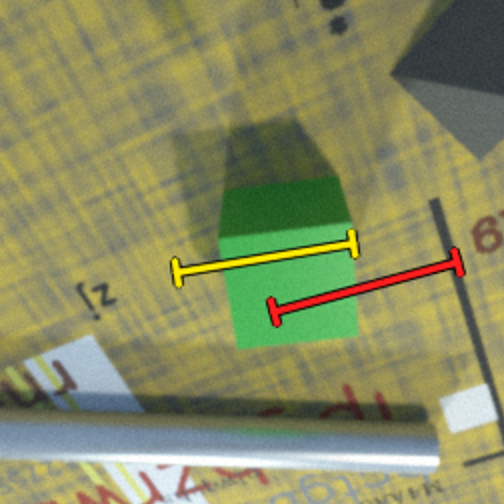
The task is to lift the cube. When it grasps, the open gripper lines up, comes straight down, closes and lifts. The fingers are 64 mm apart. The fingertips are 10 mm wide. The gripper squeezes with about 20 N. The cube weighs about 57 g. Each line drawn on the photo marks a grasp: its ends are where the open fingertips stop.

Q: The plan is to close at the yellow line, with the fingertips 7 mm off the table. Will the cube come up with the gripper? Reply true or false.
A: true
